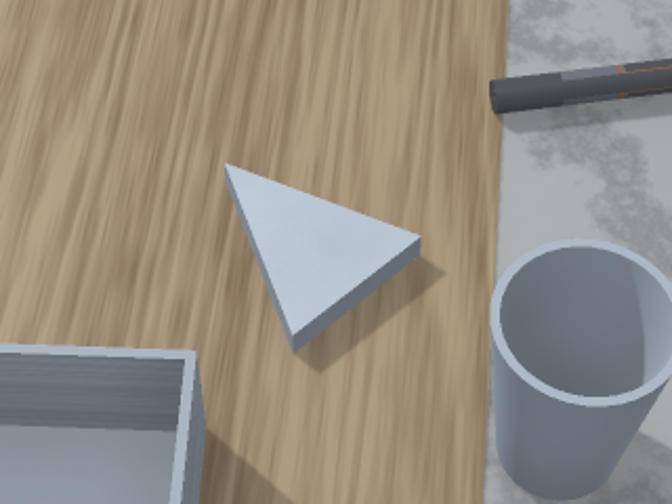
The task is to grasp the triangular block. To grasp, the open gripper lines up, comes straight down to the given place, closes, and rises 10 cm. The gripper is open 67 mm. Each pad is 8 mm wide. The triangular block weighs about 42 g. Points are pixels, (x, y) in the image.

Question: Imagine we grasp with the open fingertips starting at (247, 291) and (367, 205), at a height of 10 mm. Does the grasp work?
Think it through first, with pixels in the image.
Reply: Way in: clear.
The fingers overlap it by 4 mm from their tips.
Width at the pads: 50 mm
Once gripped, the pads press on it about 25° from head-on.
Weight: about 42 g
Center of mass: (312, 252), 1 mm horizontally from the middle of where it's gripped
The pads can hold that.
Answer: Yes.
